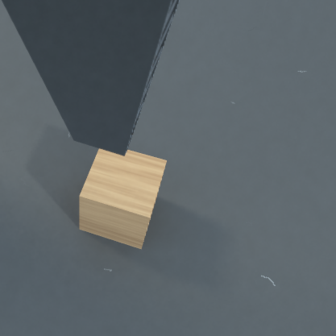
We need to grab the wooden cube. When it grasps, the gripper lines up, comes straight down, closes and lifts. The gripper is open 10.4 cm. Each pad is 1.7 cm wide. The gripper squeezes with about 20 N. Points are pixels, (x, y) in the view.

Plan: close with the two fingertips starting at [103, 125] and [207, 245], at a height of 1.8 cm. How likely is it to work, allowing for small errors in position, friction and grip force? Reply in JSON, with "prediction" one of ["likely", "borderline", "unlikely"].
{"prediction": "unlikely"}
